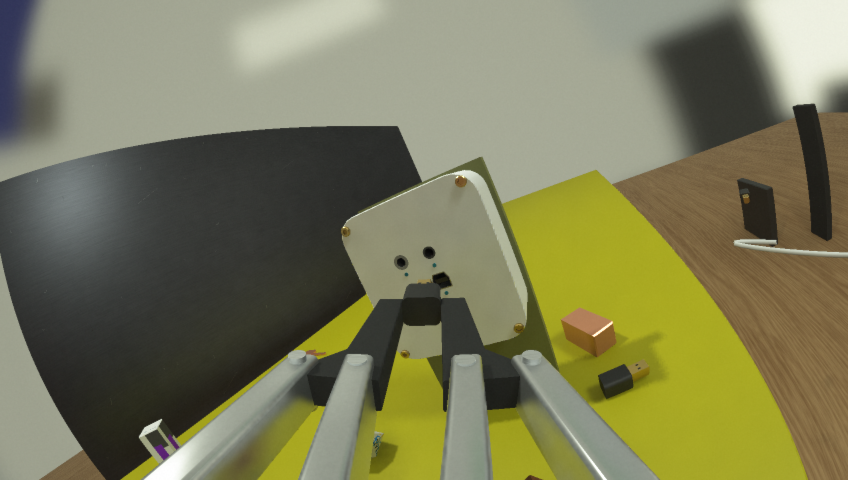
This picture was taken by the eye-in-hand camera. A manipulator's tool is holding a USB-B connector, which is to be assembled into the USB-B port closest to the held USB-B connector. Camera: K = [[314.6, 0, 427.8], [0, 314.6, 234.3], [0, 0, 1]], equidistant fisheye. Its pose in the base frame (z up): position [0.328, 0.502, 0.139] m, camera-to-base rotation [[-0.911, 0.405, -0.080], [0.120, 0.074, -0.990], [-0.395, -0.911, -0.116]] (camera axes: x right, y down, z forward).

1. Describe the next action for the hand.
Swing the USB-B connector's rear end 15.3° left and 6.5° toward the bottom of the picture, pivoting on its tip. Turn it 21.7° counterclockwise, as seen from its rear end. Shift the USB-B connector 4 mm right and 2 mm toward the bottom of the picture. Then push it straight in.

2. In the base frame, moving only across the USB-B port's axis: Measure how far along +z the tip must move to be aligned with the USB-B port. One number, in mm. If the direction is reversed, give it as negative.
-4

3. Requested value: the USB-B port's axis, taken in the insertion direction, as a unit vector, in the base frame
[-0.44, -0.90, 0.00]

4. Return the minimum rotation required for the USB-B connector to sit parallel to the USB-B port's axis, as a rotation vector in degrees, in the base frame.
[0, 0, -17]

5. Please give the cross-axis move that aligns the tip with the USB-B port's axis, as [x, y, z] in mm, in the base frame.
[-2.4, 1.2, -3.7]

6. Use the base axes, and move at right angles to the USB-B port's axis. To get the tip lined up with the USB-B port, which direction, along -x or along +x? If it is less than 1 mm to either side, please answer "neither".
-x
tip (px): (424, 286)
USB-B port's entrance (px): (441, 280)
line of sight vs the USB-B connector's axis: 18.0°
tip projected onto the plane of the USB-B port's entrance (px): (433, 275)
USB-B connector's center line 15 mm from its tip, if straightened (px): (413, 301)
